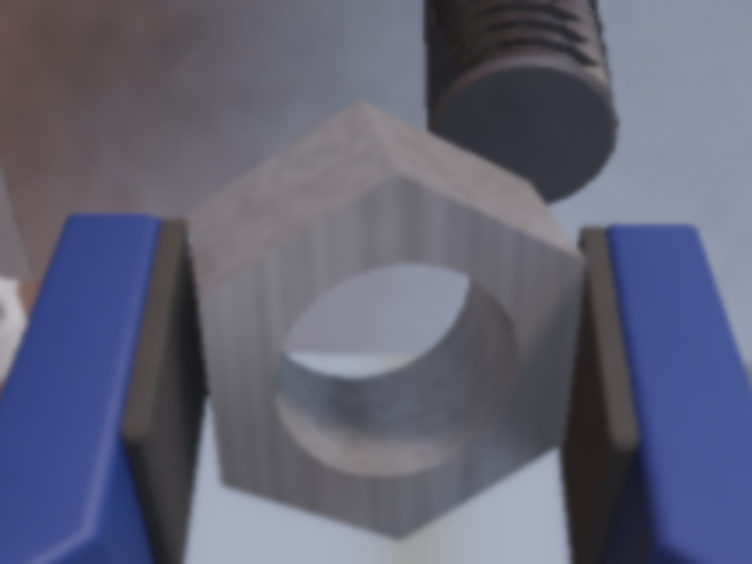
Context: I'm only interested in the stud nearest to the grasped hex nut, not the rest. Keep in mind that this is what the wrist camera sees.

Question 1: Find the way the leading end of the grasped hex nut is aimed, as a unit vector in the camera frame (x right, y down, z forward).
[-0.20, -0.54, 0.82]
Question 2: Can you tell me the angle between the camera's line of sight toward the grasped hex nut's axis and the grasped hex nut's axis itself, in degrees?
30
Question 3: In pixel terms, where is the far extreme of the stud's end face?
(520, 209)
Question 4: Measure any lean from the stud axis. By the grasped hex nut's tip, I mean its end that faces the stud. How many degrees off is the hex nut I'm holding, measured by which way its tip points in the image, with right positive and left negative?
-13°
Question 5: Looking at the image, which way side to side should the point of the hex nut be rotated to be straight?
Right
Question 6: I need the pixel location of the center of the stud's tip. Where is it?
(523, 141)
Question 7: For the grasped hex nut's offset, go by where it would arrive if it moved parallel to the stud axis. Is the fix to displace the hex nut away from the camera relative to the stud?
No
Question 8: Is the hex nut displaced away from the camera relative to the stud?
Yes
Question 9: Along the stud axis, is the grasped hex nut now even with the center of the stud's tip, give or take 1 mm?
no
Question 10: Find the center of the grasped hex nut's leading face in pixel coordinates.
(363, 283)
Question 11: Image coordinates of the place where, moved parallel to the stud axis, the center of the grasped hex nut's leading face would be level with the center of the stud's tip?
(366, 184)
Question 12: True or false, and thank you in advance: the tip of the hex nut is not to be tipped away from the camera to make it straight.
True
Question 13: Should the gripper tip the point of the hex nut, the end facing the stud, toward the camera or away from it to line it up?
Toward the camera
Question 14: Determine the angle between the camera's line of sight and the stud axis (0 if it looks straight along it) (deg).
38
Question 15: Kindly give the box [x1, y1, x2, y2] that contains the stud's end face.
[434, 65, 612, 209]
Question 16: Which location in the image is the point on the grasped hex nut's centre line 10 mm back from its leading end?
(388, 349)
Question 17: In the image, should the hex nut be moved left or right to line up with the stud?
Right
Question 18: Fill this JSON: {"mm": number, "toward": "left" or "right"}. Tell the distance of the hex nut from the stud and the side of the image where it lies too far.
{"mm": 13.0, "toward": "left"}
